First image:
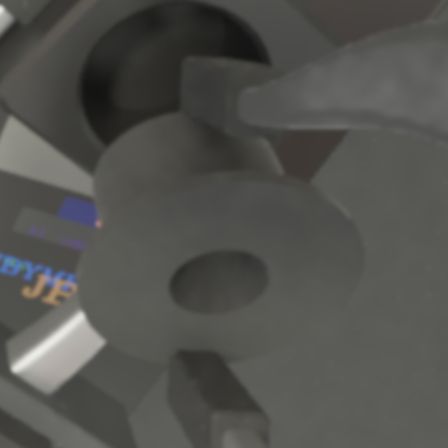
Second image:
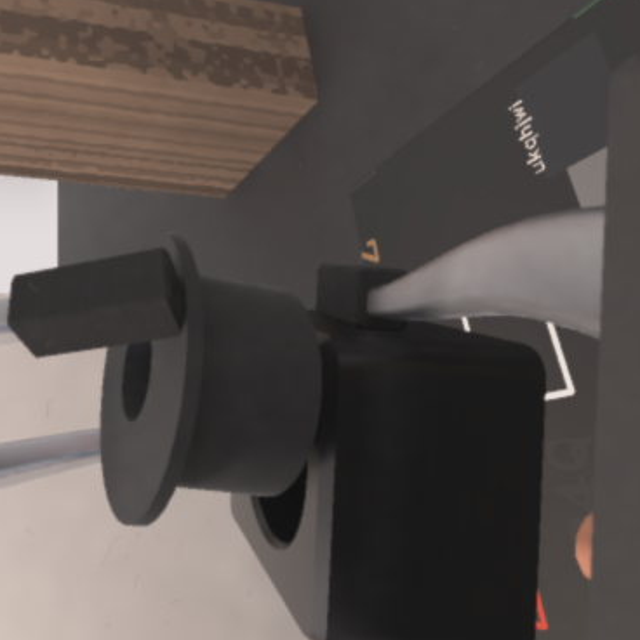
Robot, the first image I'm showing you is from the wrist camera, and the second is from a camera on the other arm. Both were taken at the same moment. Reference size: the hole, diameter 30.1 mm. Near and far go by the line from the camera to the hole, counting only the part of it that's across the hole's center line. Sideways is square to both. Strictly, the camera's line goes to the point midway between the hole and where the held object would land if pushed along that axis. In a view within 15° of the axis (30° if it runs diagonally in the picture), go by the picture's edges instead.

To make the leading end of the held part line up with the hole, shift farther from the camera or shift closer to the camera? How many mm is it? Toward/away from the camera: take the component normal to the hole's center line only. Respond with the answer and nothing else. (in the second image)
12.0 mm farther

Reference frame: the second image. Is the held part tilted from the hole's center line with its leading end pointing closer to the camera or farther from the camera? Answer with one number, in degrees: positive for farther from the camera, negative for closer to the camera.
9.5

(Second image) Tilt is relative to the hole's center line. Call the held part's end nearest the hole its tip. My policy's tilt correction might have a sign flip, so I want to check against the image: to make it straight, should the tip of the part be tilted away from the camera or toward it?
The tip should be tilted toward the camera.

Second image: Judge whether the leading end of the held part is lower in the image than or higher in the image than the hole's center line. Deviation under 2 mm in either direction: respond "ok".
higher

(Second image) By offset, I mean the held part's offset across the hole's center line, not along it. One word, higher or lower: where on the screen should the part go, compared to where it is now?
lower

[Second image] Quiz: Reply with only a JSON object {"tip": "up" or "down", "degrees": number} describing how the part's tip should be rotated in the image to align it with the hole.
{"tip": "up", "degrees": 4.4}

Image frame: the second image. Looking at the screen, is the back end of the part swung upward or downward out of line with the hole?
upward
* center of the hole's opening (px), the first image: [173, 91]
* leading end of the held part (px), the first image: [182, 180]
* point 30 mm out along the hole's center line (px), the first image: [239, 205]
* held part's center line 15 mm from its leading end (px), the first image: [208, 253]
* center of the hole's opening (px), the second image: [270, 440]
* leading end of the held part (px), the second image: [266, 388]
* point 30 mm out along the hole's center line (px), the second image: [86, 433]
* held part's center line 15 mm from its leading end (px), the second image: [170, 374]
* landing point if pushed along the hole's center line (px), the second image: [294, 389]
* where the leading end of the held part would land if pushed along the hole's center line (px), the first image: [175, 165]

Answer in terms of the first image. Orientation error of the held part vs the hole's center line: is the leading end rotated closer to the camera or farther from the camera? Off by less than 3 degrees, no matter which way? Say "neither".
closer

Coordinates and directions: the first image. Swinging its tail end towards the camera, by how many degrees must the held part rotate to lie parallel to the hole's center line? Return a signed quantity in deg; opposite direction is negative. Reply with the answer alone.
9.0
